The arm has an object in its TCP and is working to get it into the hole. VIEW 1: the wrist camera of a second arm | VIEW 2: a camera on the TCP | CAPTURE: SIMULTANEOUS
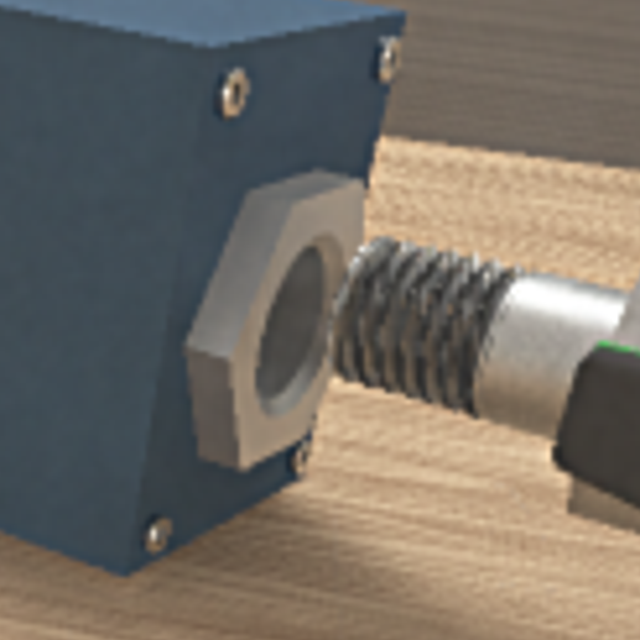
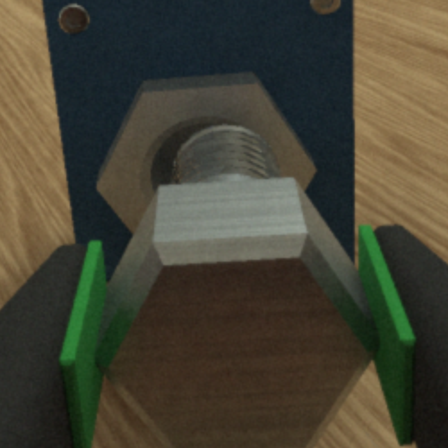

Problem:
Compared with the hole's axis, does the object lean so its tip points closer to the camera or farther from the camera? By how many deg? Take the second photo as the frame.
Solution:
farther, 1°

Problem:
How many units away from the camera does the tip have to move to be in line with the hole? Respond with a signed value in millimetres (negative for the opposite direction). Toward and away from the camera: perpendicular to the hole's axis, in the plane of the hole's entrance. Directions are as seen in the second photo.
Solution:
+3.5

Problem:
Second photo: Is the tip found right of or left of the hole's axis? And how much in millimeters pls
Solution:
right, 3.7 mm

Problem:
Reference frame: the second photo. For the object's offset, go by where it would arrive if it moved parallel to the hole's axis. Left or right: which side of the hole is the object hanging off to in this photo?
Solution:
right

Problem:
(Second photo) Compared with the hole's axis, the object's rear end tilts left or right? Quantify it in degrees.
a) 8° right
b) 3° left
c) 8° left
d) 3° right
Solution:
b

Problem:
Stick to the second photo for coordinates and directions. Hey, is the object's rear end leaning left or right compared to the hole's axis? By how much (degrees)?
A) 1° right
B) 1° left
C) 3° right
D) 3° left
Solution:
D
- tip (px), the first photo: (360, 307)
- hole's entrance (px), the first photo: (301, 328)
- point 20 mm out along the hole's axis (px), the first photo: (430, 363)
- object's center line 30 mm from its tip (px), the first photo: (562, 360)
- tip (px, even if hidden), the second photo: (226, 173)
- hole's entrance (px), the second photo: (206, 179)
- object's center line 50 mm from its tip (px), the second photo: (235, 324)
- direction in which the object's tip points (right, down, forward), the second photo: [-0.01, -0.37, 0.93]
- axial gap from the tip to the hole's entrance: 6.8 mm
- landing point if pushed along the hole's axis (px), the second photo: (223, 159)
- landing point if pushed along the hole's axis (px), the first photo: (317, 296)
